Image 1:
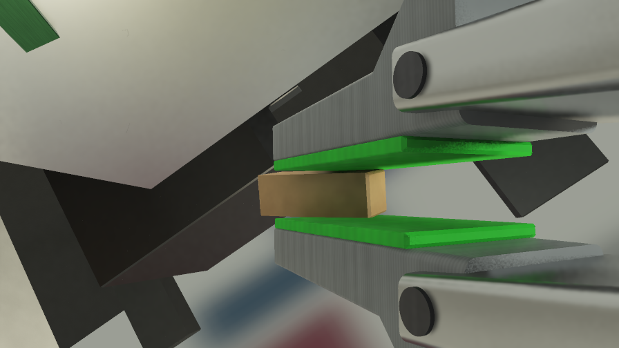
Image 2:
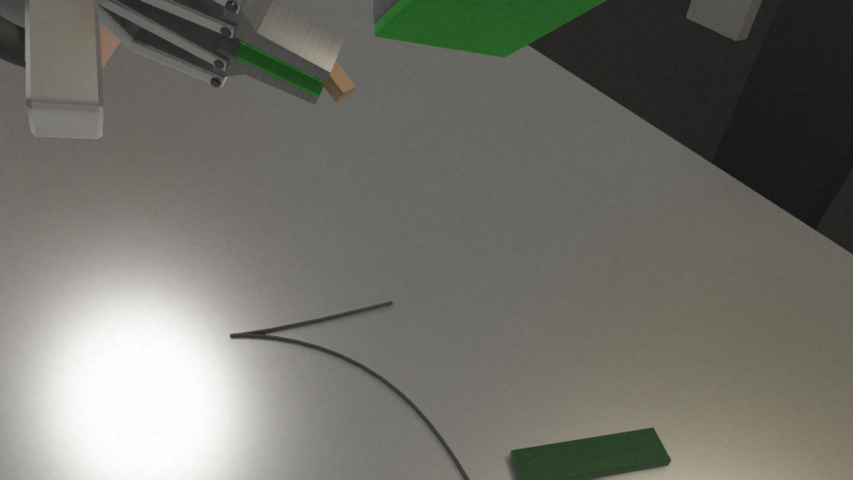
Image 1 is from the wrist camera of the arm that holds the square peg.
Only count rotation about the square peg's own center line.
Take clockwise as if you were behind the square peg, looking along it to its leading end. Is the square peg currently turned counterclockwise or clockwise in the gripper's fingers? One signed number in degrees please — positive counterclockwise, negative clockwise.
7
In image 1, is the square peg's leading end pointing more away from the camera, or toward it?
Away
